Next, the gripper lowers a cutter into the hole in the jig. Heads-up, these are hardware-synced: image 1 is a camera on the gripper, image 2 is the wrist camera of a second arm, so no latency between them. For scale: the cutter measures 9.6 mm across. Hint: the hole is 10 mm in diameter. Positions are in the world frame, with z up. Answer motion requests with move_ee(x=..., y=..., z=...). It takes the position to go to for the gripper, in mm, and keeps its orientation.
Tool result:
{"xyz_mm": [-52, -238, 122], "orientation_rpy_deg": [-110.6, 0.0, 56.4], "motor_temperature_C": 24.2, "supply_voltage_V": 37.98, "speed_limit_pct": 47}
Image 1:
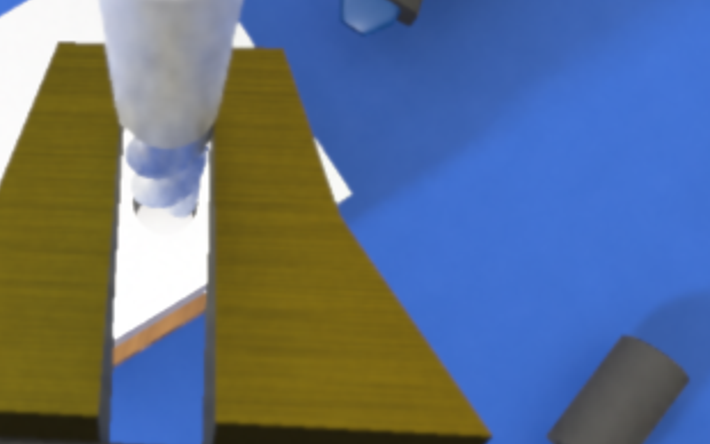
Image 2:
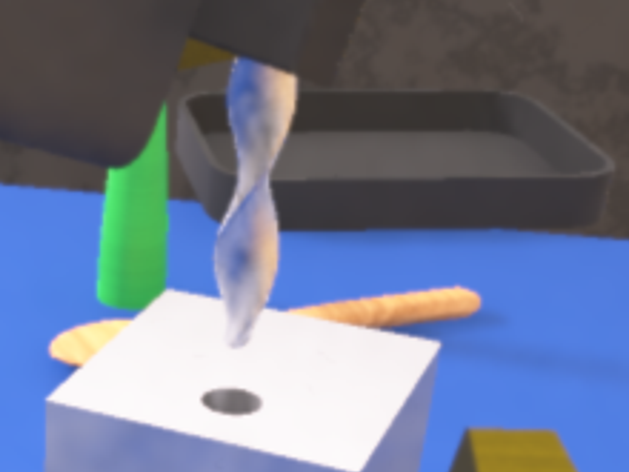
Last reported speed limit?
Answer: 47%
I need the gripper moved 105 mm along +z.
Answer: move_ee(x=-52, y=-238, z=227)
